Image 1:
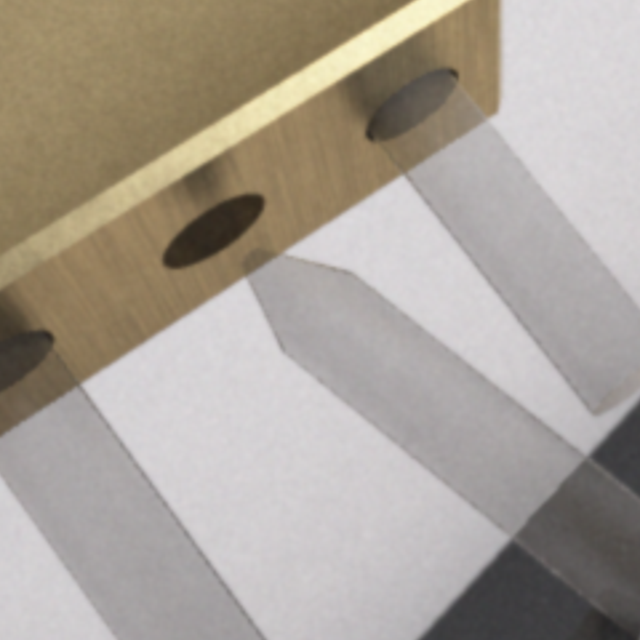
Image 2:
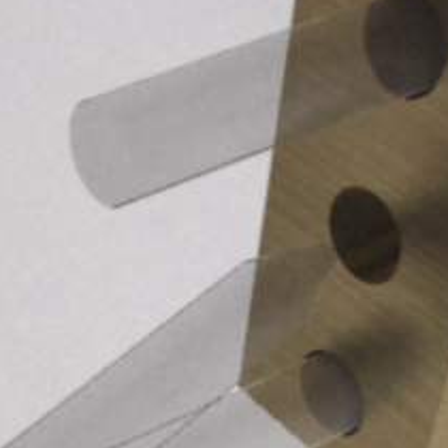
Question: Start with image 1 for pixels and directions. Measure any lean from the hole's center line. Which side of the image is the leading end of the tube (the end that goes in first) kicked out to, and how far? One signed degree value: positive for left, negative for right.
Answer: 13°
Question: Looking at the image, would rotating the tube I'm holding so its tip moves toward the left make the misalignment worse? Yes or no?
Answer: Yes
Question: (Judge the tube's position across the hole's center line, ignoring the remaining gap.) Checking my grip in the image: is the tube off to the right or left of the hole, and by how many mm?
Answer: Right, 1.0 mm
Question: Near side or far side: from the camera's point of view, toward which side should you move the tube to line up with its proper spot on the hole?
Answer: Near side
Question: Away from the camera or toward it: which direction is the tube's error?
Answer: Away from the camera.
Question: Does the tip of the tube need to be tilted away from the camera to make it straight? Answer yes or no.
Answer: no
